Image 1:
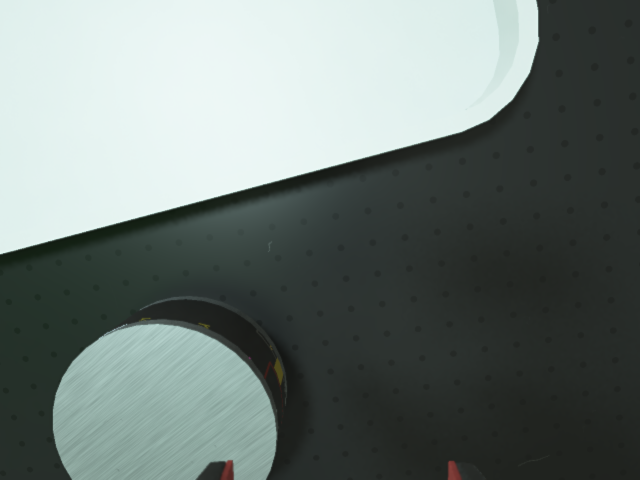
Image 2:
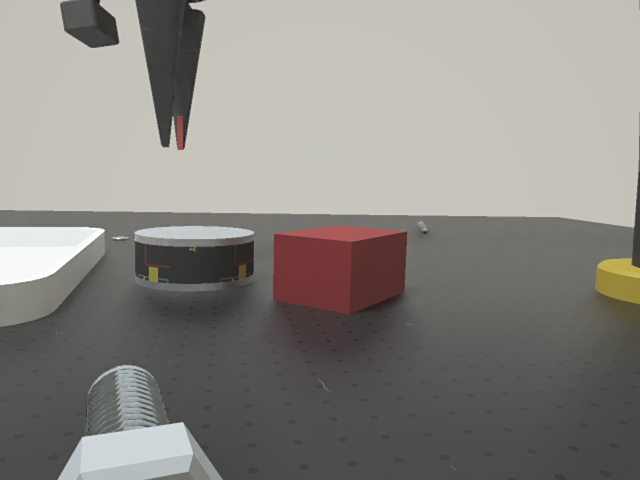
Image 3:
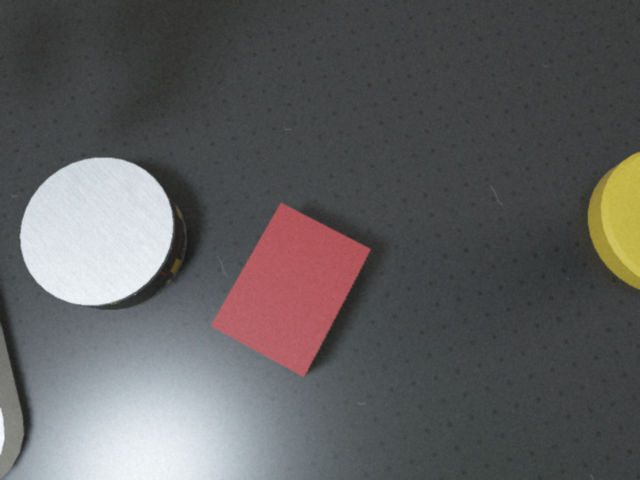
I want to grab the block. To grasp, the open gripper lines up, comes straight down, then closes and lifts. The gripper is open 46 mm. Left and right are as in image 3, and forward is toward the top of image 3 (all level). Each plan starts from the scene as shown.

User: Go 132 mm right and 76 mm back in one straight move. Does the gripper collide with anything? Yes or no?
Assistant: No

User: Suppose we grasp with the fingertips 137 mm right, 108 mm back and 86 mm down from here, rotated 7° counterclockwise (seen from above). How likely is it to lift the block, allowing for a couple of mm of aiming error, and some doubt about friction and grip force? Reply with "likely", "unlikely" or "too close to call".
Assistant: unlikely

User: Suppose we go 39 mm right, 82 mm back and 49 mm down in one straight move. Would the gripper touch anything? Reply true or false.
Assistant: false
